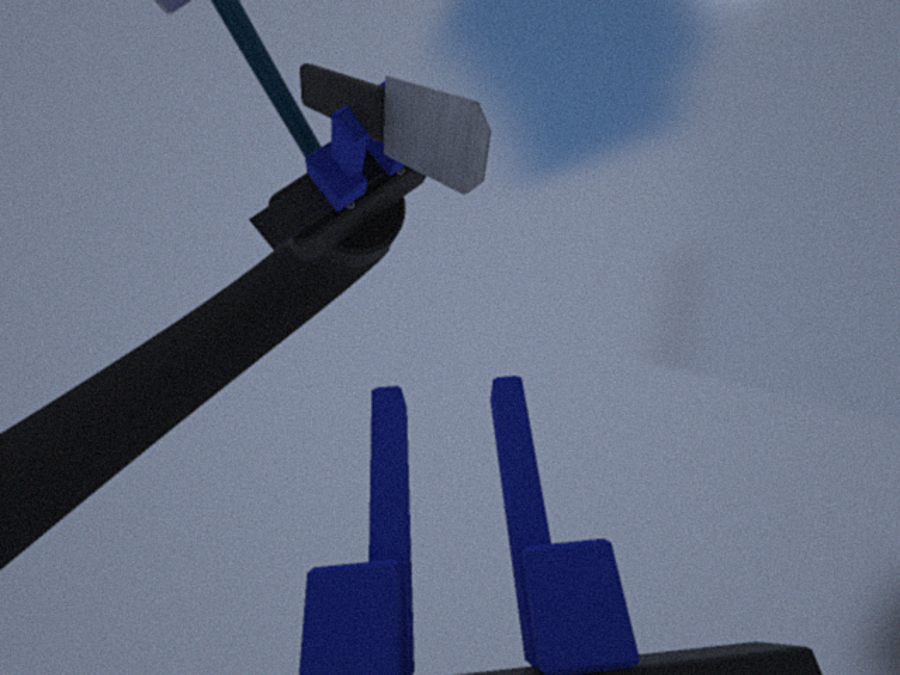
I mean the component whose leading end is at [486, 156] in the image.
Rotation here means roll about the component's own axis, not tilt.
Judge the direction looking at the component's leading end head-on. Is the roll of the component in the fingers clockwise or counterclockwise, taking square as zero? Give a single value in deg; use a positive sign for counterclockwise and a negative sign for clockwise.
-29
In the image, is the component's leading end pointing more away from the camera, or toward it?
toward
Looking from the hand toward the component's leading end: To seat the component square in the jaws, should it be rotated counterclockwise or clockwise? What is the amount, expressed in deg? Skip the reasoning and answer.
clockwise, 29°
